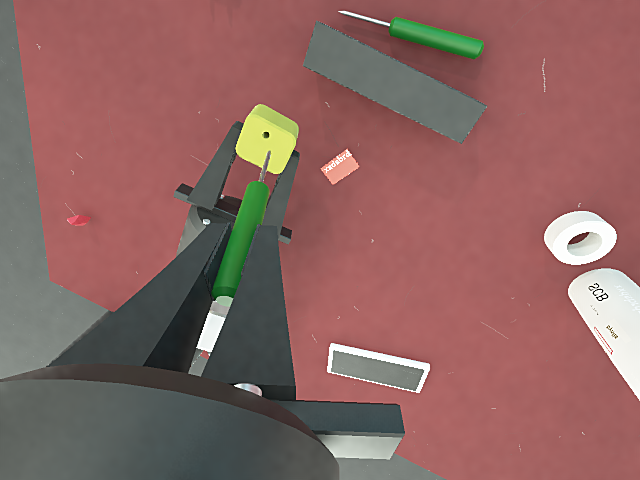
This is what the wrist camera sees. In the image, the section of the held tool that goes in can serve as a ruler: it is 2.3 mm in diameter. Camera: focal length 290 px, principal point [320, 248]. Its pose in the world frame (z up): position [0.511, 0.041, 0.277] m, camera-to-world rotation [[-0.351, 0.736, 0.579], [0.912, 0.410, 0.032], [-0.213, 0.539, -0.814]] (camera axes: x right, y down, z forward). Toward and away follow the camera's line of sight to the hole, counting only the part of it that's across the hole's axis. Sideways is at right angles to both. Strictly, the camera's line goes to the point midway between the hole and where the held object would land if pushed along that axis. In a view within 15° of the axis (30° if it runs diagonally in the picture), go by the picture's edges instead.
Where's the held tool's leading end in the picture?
[270, 150]
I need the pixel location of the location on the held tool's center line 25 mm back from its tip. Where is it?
[262, 176]
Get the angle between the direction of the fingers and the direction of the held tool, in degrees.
8 deg
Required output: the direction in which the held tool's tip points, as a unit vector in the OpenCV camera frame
[0.02, -0.73, 0.68]
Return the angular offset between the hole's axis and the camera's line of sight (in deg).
20 deg
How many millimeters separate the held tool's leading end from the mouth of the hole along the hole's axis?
23 mm
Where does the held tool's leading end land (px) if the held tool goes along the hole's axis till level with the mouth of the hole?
[275, 136]
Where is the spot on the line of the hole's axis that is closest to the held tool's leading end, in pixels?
[259, 149]
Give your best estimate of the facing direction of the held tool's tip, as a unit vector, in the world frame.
[-0.15, -0.25, -0.96]
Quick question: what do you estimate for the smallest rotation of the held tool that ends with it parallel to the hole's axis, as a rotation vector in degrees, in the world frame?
[2, -8, 2]
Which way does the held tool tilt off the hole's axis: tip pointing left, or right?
left
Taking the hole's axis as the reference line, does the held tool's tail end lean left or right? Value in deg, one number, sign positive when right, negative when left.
+3
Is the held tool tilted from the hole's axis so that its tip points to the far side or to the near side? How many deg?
near side, 8 deg
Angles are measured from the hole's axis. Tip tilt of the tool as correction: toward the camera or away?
As correction, the tip should be tilted 8° away from the camera.
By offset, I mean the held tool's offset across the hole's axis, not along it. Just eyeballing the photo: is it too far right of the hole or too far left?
It's too far right.
